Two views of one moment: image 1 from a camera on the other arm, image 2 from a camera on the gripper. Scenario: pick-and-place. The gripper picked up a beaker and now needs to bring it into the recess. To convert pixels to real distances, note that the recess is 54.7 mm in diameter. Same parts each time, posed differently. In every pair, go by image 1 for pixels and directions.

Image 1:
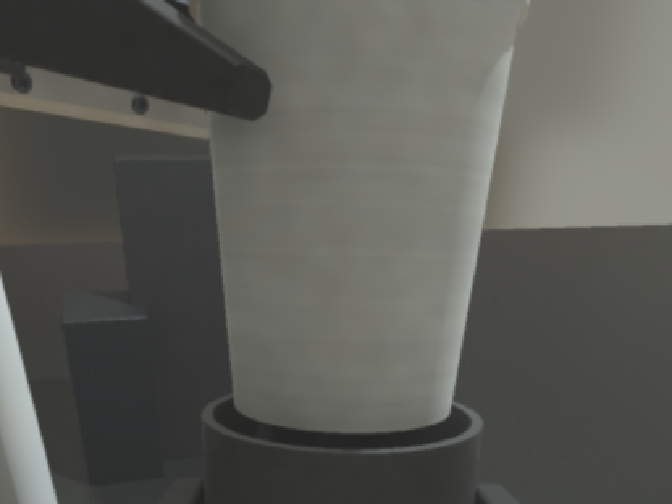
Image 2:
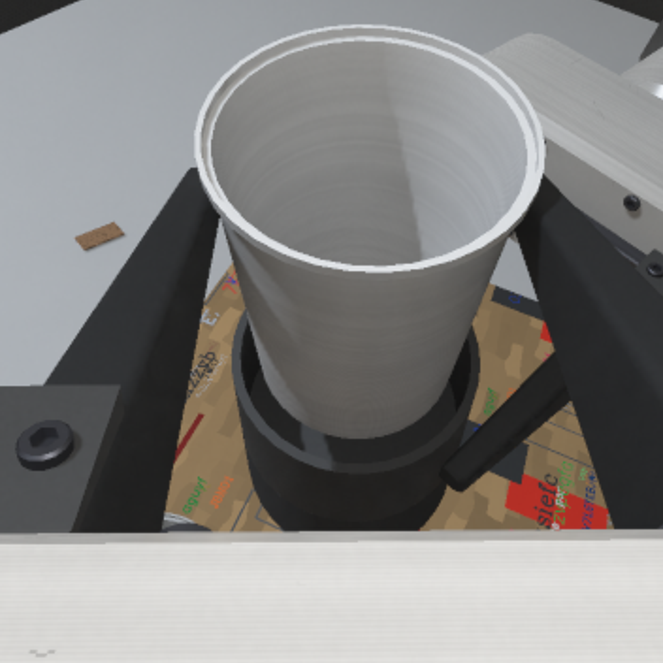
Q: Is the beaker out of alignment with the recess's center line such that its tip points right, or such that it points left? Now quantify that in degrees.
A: 0°
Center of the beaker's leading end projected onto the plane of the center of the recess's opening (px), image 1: [341, 412]

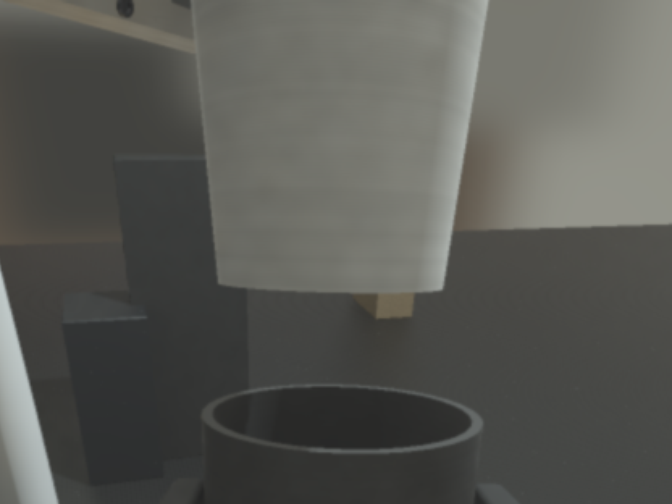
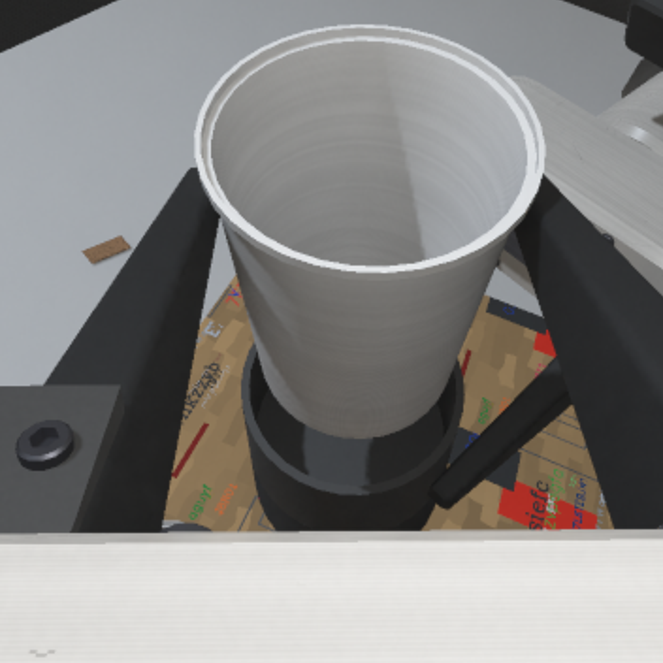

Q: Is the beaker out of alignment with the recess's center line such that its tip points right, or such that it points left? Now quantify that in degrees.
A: 0°
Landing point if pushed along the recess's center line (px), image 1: [326, 408]

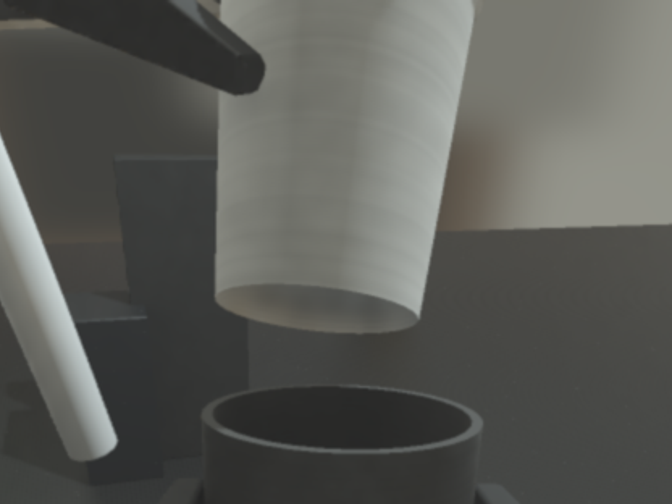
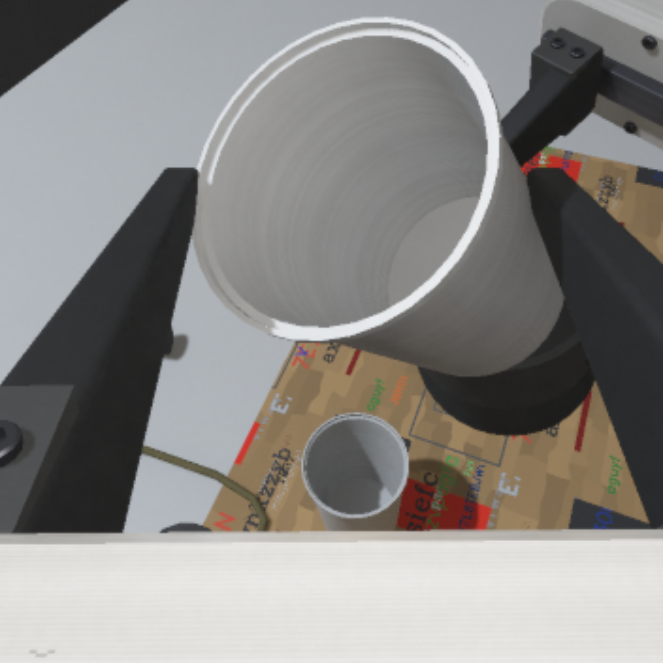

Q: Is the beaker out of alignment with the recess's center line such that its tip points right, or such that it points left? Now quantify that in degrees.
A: 4° left
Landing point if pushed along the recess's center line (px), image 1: [314, 397]

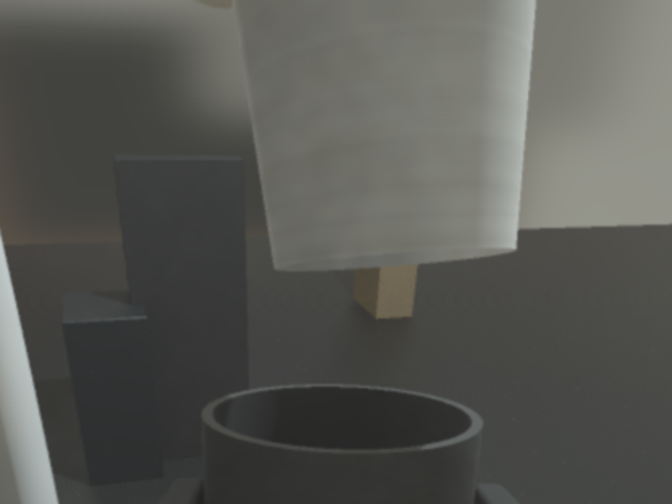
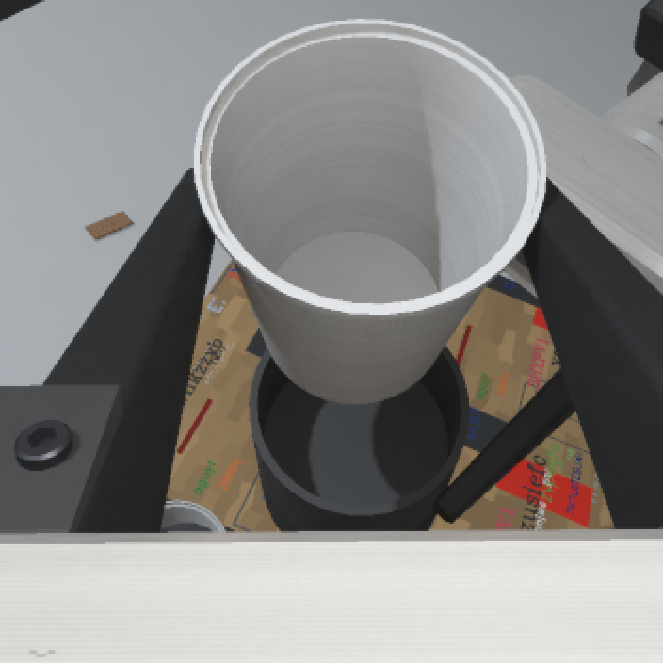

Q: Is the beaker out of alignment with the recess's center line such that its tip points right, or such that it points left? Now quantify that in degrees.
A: 6° right
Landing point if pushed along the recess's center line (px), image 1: [382, 418]

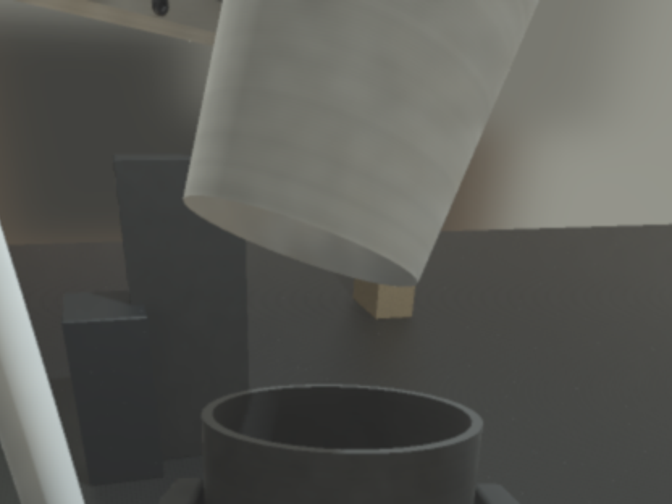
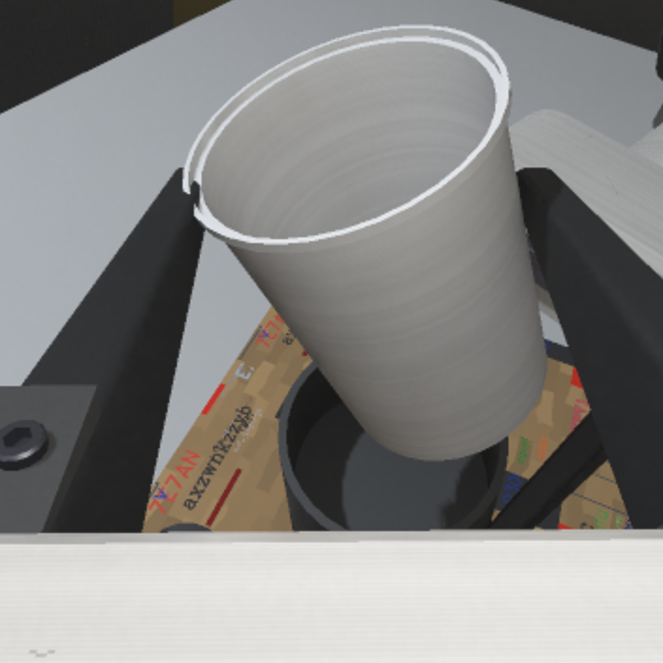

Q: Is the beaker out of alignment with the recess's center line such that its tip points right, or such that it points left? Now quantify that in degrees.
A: 17° left
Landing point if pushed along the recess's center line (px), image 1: [299, 419]

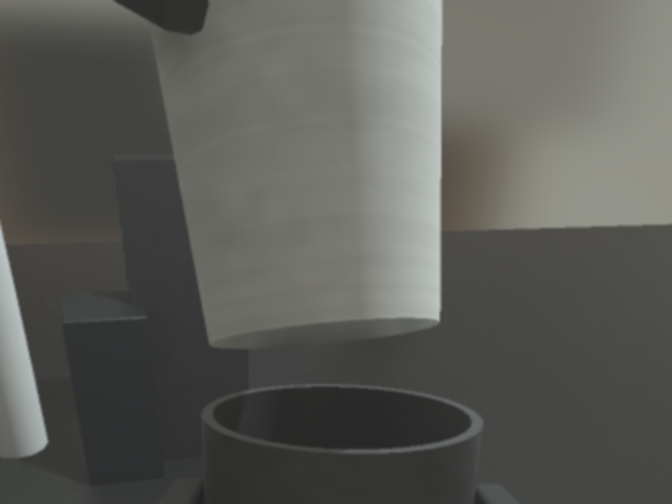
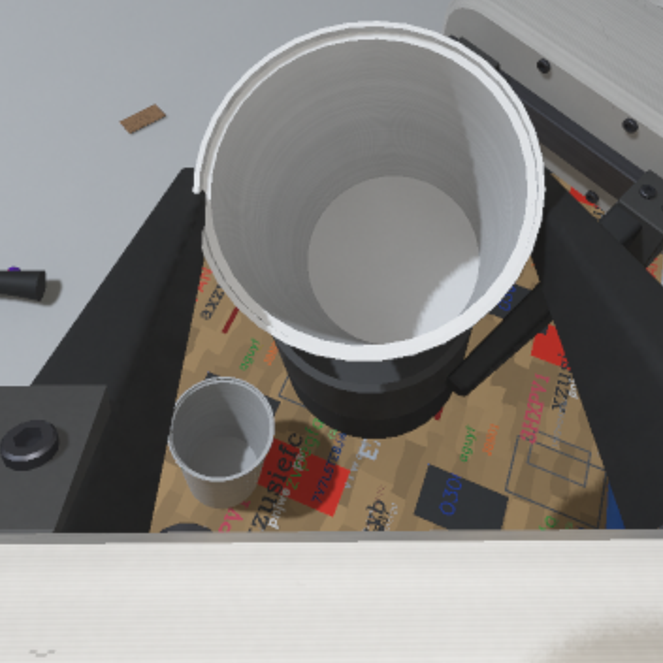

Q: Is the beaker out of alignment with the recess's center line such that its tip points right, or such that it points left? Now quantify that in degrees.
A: 7° right
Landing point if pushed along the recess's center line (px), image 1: [321, 416]
